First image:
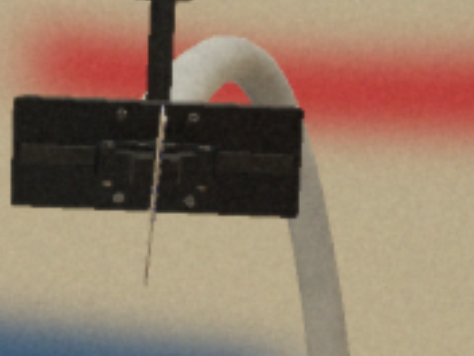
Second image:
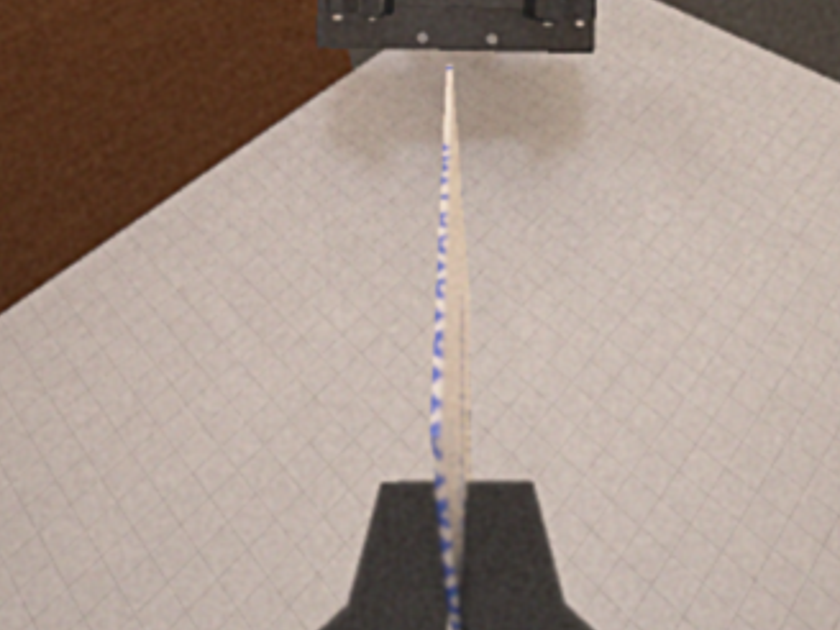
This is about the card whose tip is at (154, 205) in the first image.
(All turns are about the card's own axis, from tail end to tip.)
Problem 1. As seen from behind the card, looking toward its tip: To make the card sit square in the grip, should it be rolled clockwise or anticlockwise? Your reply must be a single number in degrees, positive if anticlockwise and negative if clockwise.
-4
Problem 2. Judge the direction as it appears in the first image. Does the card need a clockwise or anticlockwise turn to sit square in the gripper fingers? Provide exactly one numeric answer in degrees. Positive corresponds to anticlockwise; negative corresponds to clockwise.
4
